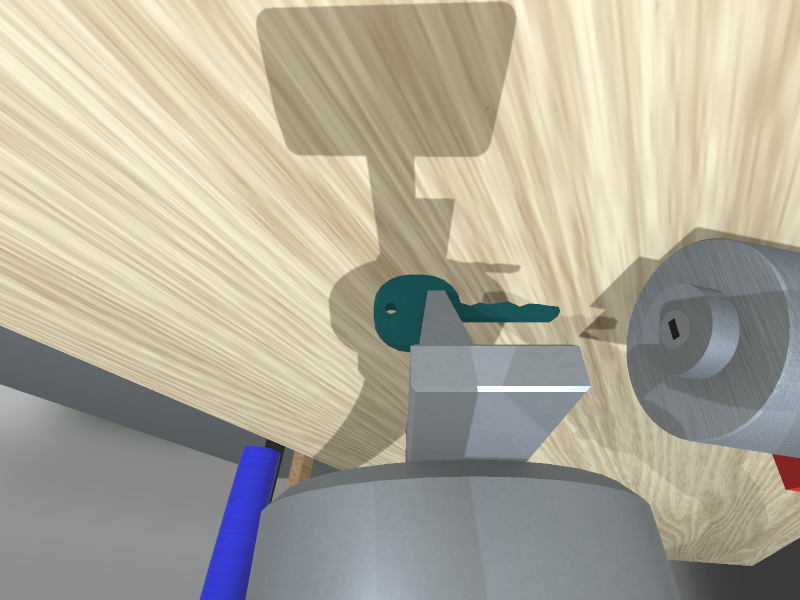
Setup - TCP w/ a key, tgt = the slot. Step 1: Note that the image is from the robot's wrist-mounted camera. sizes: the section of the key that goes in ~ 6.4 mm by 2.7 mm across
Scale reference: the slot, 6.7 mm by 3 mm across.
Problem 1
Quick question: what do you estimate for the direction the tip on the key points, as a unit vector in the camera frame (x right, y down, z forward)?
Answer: [1.00, 0.00, 0.00]
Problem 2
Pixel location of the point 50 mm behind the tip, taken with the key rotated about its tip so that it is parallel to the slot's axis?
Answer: (400, 283)
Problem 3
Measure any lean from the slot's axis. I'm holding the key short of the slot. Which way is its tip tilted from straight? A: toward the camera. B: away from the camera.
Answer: A
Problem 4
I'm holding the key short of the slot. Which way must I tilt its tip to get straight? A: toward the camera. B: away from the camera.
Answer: B
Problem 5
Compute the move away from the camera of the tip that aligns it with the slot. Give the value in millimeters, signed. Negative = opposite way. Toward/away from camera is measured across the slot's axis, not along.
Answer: -0.1
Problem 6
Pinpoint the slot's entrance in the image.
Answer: (673, 329)
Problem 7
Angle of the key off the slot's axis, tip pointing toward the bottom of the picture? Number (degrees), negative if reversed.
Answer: -10
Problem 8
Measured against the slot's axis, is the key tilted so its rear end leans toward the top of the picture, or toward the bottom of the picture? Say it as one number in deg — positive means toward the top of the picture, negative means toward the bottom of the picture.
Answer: -10
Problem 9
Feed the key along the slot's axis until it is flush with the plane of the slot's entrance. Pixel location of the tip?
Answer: (673, 331)
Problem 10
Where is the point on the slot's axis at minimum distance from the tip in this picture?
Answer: (558, 308)
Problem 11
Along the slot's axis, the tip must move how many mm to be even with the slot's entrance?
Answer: 38.4 mm
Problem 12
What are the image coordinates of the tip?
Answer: (558, 311)
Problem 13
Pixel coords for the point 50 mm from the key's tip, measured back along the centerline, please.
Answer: (397, 311)
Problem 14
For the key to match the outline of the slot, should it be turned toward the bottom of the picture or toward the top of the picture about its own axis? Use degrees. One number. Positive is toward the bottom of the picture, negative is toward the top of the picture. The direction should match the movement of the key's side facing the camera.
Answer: 3
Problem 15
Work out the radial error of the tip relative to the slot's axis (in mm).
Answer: 0.9 mm
